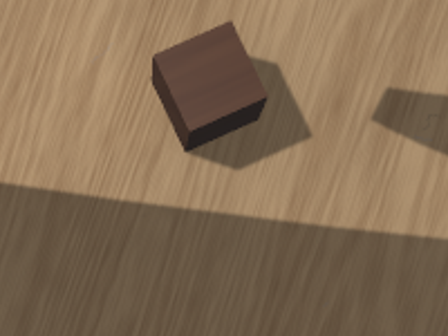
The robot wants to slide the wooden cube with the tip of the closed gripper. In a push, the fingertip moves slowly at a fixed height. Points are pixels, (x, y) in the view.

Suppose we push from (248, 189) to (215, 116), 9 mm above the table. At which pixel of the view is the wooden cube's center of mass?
(207, 88)

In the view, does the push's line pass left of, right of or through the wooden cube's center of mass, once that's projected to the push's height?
Through it

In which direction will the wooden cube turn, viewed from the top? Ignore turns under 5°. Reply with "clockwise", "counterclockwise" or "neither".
neither
